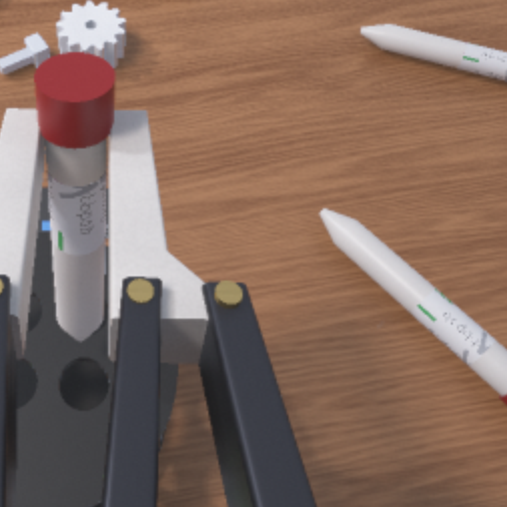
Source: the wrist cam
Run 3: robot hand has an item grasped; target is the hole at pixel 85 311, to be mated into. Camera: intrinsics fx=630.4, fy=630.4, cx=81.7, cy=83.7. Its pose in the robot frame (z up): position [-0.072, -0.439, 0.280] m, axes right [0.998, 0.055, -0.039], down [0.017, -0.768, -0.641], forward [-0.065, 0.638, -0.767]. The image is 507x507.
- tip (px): x=80, y=336
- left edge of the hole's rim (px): x=62, y=314
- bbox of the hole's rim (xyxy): [62, 289, 108, 335]
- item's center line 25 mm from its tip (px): x=79, y=292
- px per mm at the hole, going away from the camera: 2.8
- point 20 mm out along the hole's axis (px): x=83, y=290
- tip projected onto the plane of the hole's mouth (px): x=82, y=350
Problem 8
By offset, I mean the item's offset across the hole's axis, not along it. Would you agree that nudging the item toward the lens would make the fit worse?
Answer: Yes
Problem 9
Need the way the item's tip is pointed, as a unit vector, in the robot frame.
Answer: [-0.02, -0.20, -0.98]
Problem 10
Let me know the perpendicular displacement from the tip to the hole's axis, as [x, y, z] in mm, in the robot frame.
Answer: [0.4, 13.4, 0.0]
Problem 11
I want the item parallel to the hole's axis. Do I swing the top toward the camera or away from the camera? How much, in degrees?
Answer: 11 deg toward
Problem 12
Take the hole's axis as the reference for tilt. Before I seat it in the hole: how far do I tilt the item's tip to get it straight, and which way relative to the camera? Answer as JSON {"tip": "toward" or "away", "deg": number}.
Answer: {"tip": "away", "deg": 11}
